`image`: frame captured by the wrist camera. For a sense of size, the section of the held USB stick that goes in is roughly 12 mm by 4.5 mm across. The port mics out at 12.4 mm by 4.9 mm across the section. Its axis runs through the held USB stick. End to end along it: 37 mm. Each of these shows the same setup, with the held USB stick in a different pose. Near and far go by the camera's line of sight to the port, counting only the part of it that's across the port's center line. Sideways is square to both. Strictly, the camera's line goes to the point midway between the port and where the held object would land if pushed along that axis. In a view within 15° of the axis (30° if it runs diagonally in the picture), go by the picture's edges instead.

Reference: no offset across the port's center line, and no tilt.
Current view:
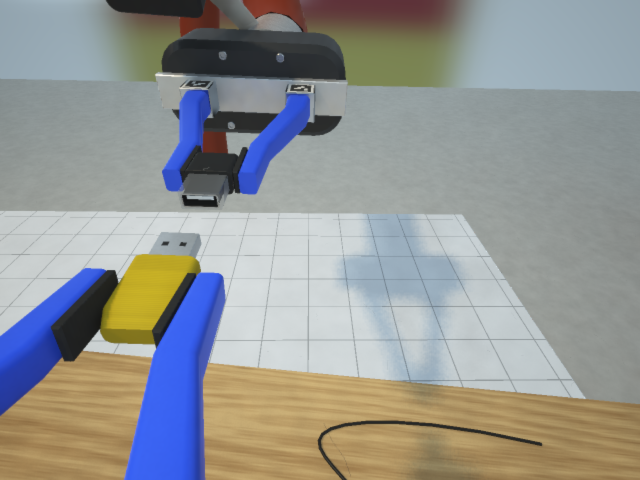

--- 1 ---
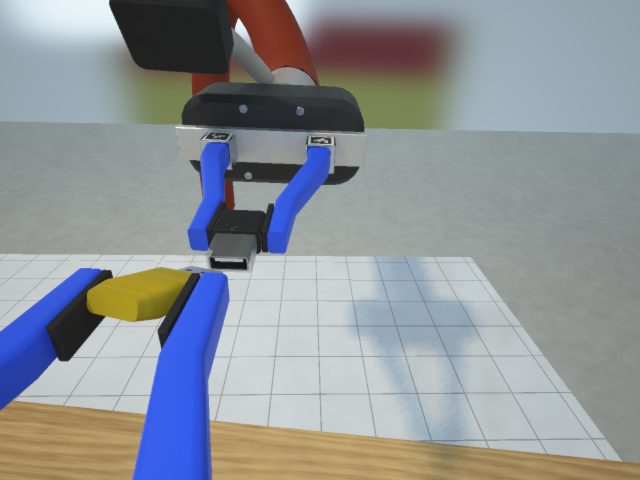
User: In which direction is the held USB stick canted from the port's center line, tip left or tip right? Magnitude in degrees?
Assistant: Right, 26°
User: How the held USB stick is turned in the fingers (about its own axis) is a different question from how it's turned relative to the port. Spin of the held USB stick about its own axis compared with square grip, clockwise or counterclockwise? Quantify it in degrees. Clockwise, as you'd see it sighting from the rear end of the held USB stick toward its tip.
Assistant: Clockwise, 4°
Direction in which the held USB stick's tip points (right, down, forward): [0.28, -0.09, 0.96]

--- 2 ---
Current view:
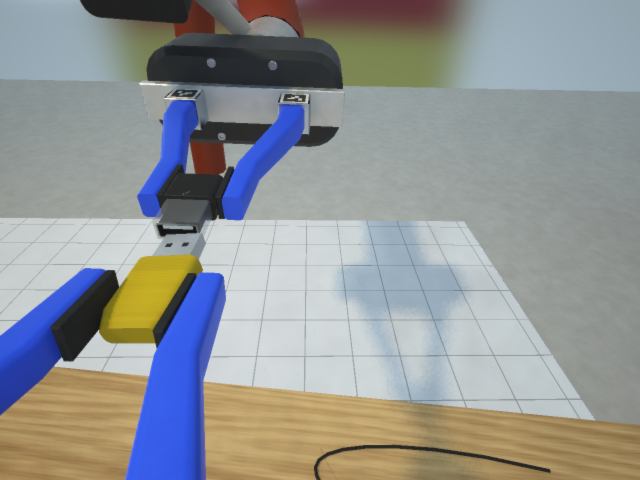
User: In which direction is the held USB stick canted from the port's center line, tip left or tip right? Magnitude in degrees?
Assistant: Right, 3°
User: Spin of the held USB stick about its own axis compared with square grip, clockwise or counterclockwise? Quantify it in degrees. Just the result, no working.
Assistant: Counterclockwise, 8°
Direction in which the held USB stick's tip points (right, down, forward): [0.07, -0.62, 0.79]

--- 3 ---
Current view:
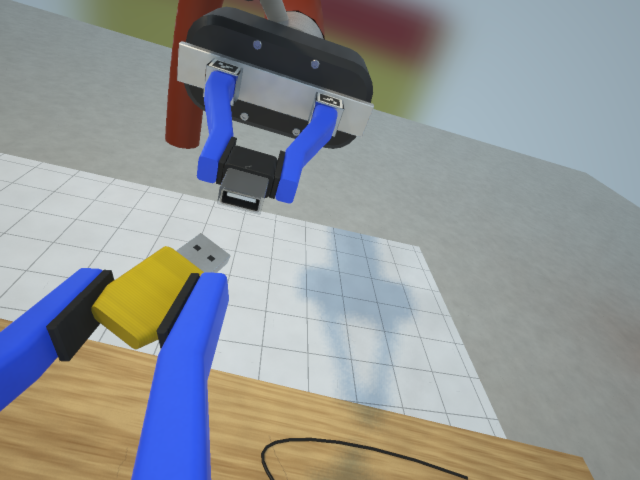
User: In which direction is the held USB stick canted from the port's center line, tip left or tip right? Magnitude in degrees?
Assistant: Right, 24°
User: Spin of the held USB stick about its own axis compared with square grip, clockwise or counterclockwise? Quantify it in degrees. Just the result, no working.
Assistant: Clockwise, 26°
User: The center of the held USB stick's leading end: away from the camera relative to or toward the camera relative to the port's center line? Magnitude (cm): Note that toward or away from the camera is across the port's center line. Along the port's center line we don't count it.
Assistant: Away, 0.96 cm
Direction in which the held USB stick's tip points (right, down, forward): [0.40, -0.49, 0.77]

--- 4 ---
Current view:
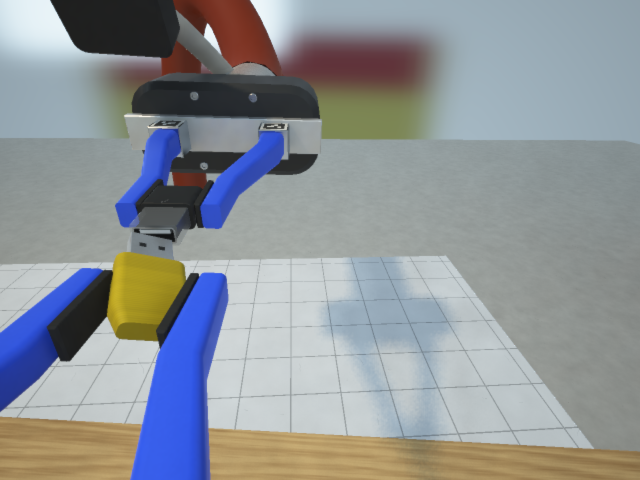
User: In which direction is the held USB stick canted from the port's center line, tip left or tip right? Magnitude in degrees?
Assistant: Left, 18°
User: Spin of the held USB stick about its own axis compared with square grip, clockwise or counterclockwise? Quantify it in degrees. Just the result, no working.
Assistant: Clockwise, 29°
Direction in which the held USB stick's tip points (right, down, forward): [-0.35, -0.58, 0.74]

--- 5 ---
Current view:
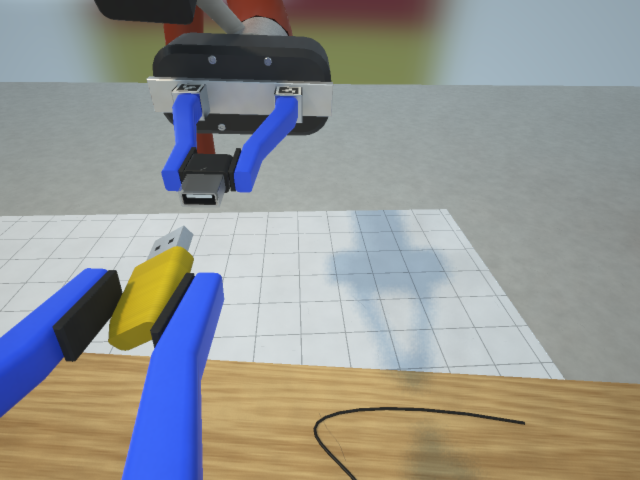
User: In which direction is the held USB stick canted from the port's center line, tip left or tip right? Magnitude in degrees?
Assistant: Left, 2°
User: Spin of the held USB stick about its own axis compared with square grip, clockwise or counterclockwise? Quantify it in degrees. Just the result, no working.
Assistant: Counterclockwise, 31°
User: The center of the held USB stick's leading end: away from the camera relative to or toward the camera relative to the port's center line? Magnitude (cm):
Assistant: Toward, 0.39 cm
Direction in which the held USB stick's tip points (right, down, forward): [-0.07, -0.64, 0.77]

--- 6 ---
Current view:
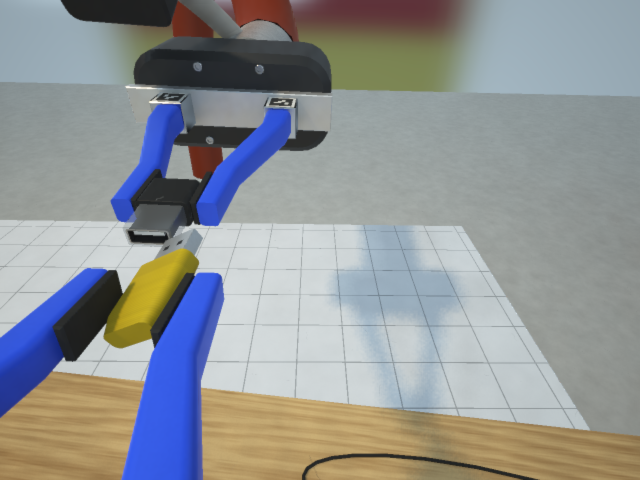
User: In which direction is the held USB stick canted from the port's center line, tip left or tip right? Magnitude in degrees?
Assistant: Right, 1°
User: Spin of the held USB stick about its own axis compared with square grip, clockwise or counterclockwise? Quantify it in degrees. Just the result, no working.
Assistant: Counterclockwise, 29°
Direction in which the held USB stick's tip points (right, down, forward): [0.04, -0.61, 0.79]

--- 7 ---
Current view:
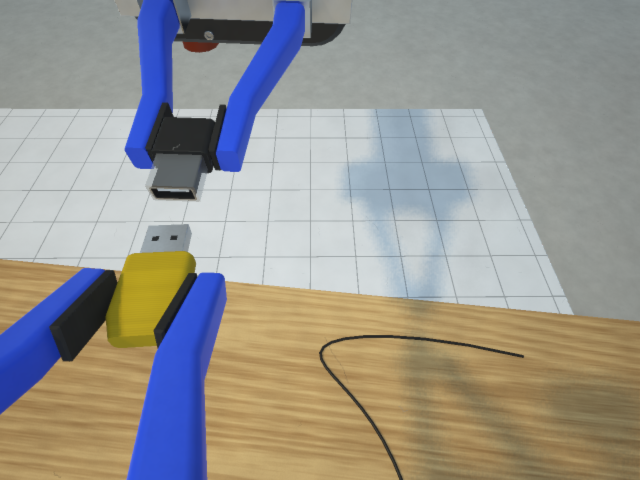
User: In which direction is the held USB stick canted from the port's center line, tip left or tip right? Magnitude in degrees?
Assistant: 0°
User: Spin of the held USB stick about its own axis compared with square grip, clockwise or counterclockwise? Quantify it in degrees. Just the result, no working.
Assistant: Counterclockwise, 1°
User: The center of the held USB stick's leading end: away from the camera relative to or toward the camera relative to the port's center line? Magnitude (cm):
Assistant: Away, 0.54 cm
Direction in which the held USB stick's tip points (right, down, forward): [-0.08, -0.75, 0.66]
